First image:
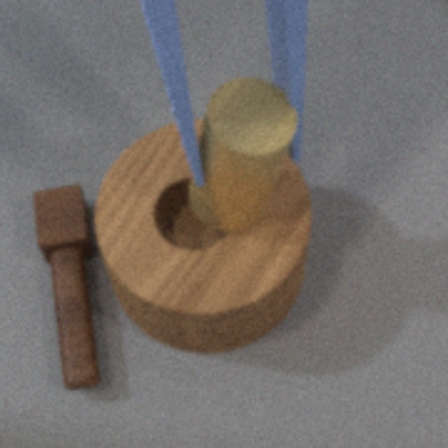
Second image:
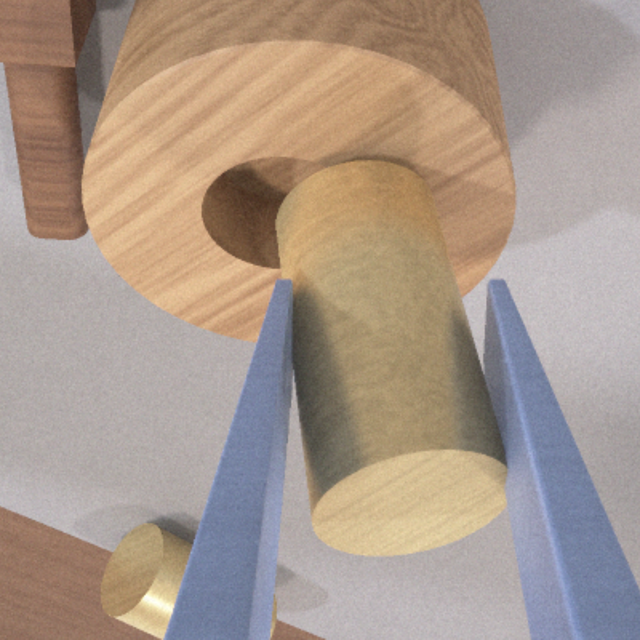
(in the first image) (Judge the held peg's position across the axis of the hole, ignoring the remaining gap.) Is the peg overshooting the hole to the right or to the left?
right
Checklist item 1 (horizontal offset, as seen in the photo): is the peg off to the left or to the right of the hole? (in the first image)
Right
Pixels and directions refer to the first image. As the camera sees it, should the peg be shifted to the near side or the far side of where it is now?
the near side
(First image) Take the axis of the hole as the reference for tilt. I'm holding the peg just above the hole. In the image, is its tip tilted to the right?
No
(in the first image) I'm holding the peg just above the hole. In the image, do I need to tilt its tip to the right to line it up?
Yes
